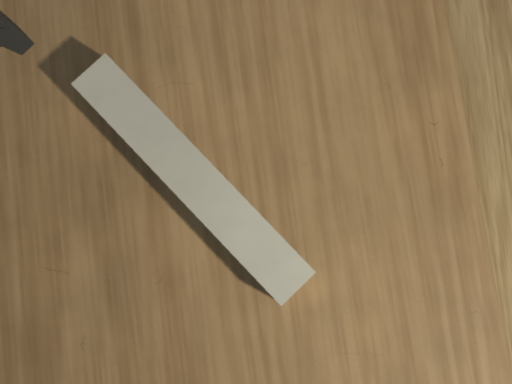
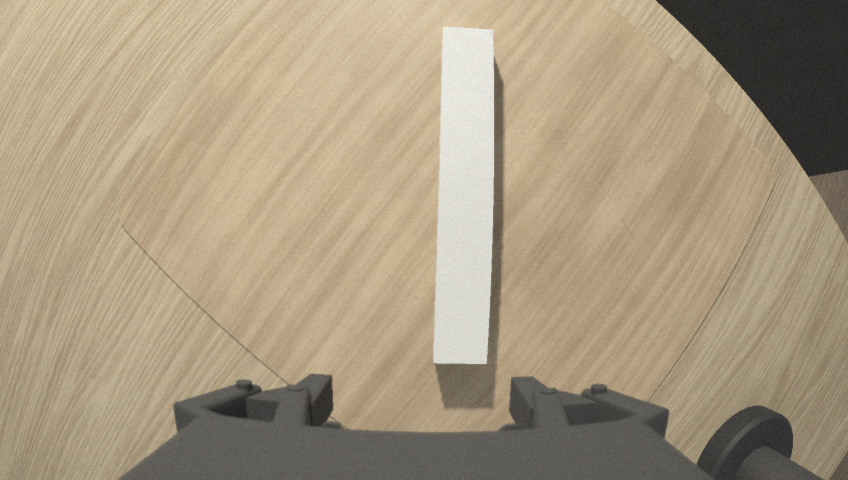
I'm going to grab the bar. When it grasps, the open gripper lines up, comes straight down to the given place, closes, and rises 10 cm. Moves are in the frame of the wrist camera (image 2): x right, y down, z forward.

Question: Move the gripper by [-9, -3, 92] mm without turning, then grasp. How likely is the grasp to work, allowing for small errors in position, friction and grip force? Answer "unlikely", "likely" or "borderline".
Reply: unlikely

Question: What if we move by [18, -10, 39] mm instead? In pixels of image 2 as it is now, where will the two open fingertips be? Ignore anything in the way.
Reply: [397, 336] and [535, 336]

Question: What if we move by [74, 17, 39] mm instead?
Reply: [531, 397] and [647, 387]

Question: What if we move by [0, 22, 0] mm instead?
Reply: [336, 452] and [506, 454]

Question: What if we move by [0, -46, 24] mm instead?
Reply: [343, 247] and [499, 249]

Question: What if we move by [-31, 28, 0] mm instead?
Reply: [253, 459] and [413, 473]

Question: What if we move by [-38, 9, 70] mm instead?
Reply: [288, 356] and [401, 362]

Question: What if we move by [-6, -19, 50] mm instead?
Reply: [343, 308] and [475, 310]
